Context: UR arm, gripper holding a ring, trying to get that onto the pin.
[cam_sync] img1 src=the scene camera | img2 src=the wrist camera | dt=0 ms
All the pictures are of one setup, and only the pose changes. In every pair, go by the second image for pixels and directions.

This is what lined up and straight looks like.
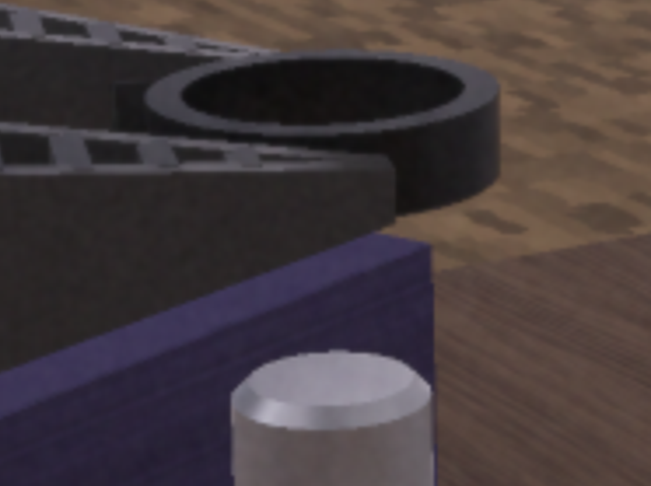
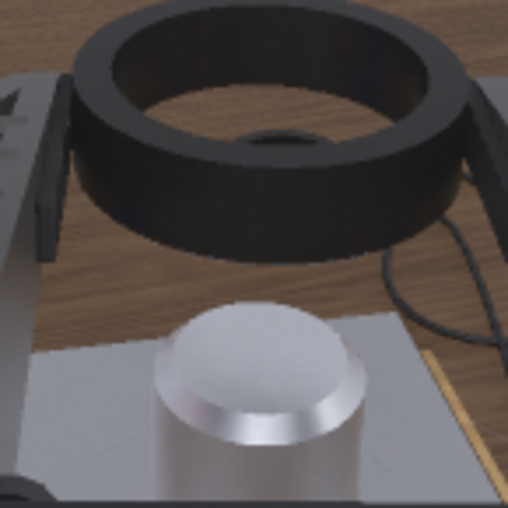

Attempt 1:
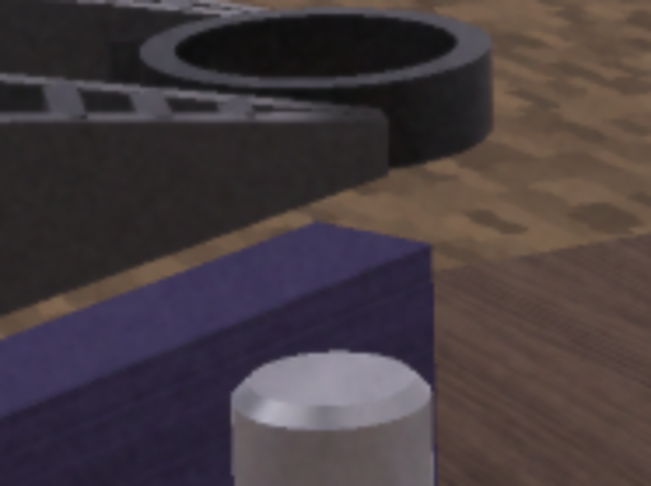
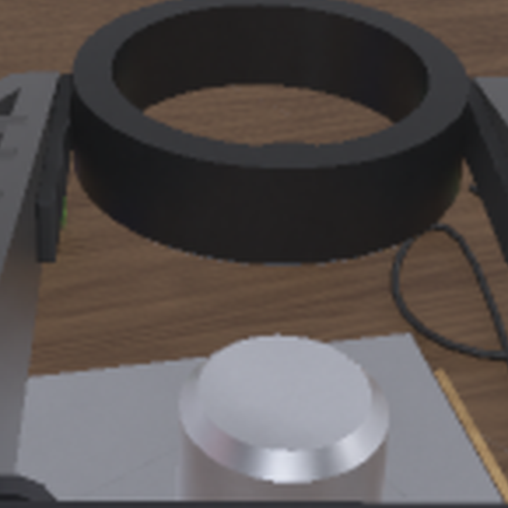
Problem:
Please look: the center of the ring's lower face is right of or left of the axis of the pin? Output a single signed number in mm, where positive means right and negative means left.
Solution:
-2.8
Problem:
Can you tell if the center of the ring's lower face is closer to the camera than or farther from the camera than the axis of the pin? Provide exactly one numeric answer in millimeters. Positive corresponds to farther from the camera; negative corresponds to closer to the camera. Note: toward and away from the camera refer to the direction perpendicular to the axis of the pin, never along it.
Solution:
-0.4
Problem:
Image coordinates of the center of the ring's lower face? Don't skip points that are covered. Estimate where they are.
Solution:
(266, 155)
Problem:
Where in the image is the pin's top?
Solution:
(284, 389)
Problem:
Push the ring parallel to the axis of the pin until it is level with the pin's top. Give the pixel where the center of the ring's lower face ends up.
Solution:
(258, 390)

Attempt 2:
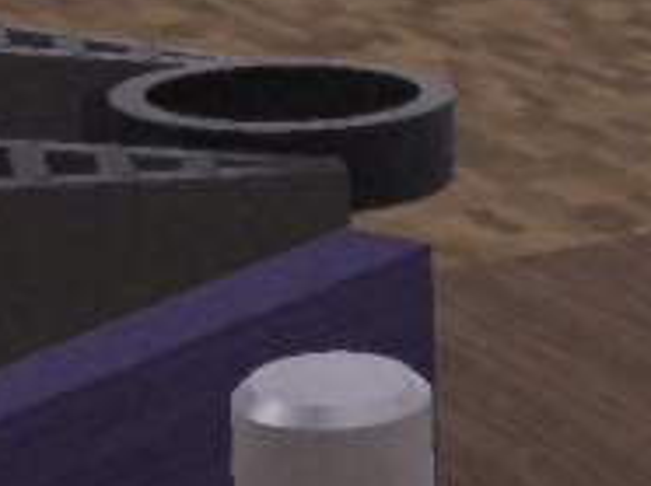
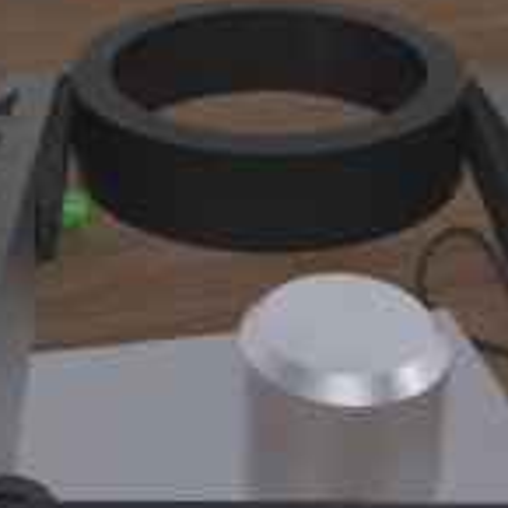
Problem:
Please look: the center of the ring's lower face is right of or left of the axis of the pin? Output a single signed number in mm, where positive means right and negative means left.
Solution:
-8.7
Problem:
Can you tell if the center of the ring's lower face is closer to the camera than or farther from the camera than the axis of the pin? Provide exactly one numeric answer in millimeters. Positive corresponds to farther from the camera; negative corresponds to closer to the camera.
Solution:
-4.4
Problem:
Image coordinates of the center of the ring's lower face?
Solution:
(268, 155)
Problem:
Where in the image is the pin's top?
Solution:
(345, 321)
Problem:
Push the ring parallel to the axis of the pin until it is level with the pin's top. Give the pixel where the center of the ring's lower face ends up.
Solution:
(262, 340)

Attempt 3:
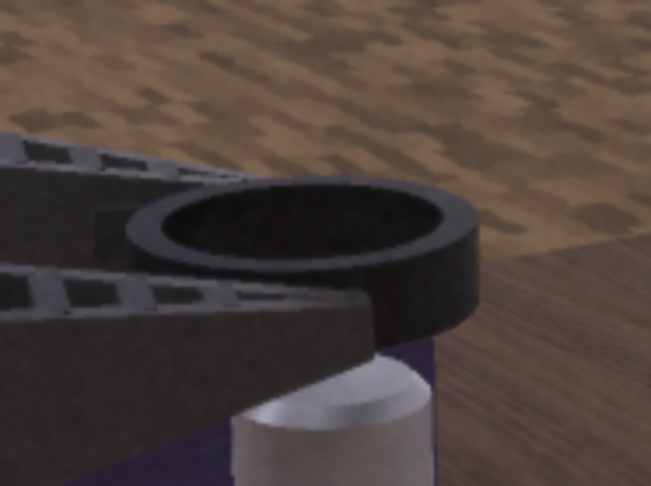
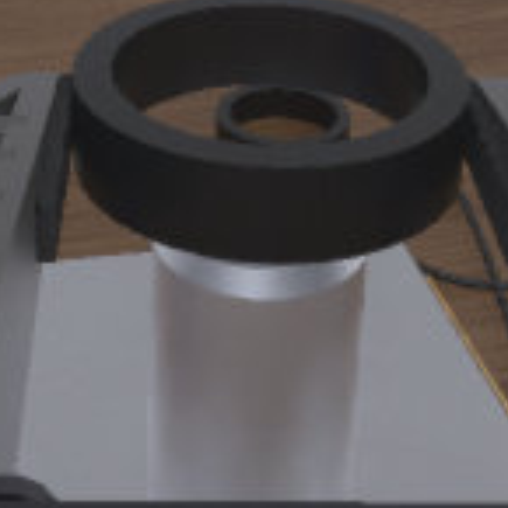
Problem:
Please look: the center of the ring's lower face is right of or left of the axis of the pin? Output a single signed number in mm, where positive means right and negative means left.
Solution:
0.3
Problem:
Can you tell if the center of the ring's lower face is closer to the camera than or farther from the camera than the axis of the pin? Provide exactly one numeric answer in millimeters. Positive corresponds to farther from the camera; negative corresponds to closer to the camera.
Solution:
-2.7
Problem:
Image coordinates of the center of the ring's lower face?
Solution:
(266, 155)
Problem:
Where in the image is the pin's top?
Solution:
(260, 218)
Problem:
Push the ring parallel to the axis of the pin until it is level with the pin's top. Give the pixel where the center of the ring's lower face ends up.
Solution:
(263, 232)

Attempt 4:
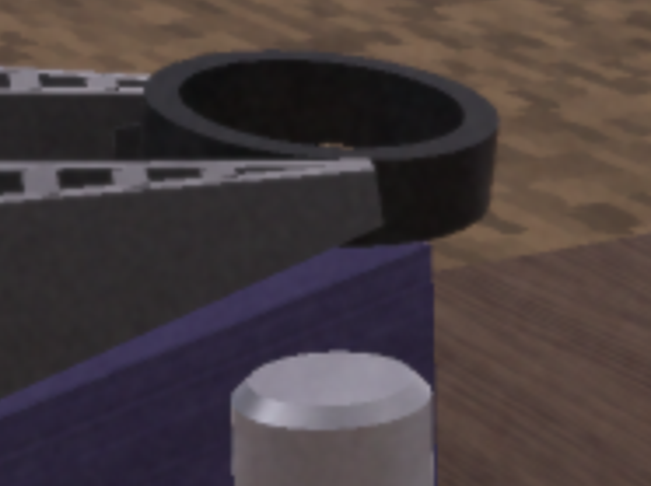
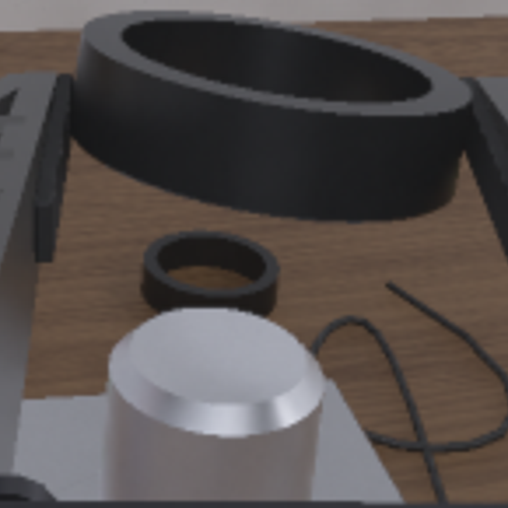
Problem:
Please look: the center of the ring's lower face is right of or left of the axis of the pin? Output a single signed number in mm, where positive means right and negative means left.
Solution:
2.4
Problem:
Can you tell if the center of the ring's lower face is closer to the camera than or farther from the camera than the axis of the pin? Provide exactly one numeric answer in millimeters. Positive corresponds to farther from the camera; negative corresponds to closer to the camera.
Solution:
-1.3
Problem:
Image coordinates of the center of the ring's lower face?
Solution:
(260, 152)
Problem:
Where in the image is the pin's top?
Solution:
(218, 353)
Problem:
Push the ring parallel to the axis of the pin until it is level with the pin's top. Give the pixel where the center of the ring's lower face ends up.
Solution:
(240, 362)

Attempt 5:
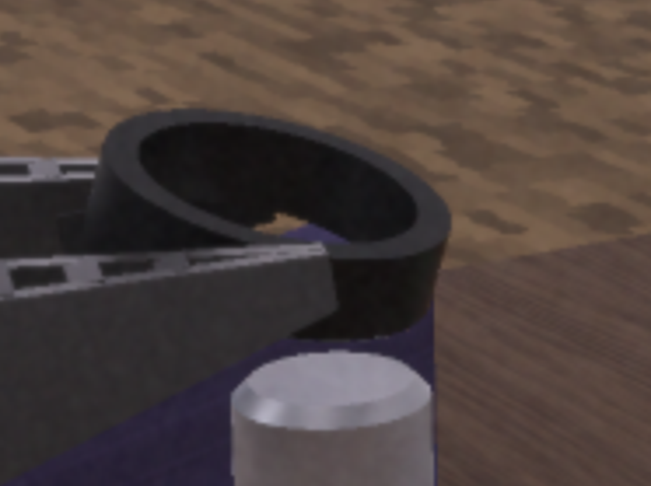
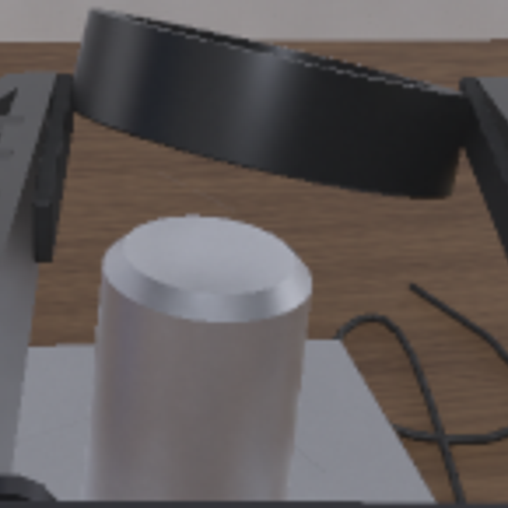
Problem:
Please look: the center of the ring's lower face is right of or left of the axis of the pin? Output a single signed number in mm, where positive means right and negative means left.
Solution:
3.9
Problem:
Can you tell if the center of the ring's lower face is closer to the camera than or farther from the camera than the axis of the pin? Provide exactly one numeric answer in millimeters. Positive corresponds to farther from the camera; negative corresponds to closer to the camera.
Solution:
-8.0
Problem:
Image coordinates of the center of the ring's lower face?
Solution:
(257, 147)
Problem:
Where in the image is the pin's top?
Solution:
(209, 252)
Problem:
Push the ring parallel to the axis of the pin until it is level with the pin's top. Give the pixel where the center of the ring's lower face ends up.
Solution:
(242, 291)
